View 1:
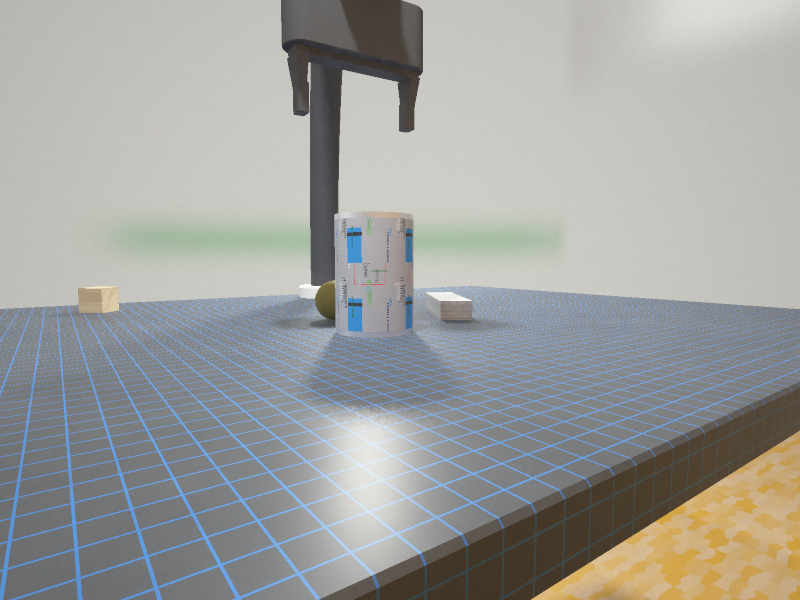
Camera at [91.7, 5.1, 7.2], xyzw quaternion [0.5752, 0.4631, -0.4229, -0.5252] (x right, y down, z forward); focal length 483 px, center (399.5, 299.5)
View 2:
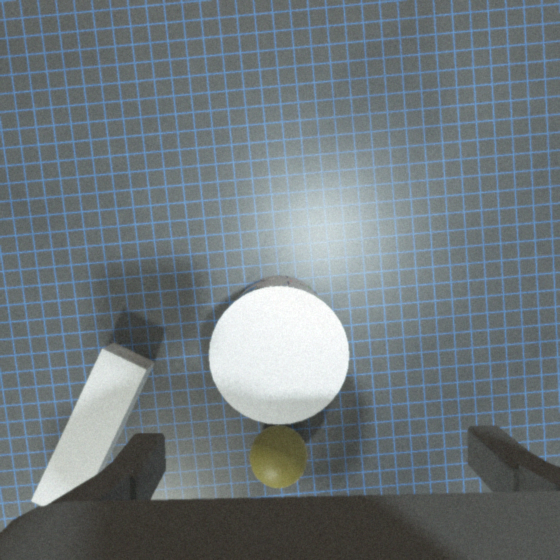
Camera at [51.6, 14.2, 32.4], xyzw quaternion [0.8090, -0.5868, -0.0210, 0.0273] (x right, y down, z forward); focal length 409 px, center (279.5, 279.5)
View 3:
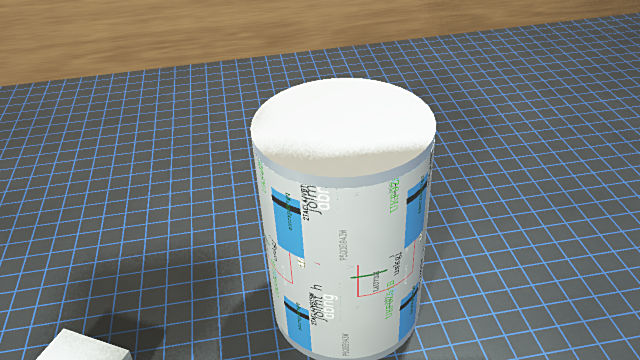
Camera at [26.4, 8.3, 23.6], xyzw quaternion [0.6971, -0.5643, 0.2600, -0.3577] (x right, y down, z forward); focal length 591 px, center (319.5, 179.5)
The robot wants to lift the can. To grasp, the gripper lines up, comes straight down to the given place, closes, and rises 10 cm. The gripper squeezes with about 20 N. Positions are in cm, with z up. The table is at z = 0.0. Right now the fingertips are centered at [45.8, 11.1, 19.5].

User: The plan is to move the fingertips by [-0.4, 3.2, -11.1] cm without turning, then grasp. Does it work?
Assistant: No.

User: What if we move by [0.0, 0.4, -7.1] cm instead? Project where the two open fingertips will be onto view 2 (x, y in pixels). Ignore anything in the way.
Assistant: [197, 380] and [394, 375]

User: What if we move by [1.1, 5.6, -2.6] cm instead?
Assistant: [53, 347] and [307, 341]

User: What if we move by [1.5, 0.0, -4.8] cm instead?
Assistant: [206, 367] and [429, 362]

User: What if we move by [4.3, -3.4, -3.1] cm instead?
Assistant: [300, 340] and [547, 334]

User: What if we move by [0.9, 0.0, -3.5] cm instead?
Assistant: [195, 391] and [435, 385]

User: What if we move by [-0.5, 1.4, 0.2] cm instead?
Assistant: [118, 454] and [422, 448]
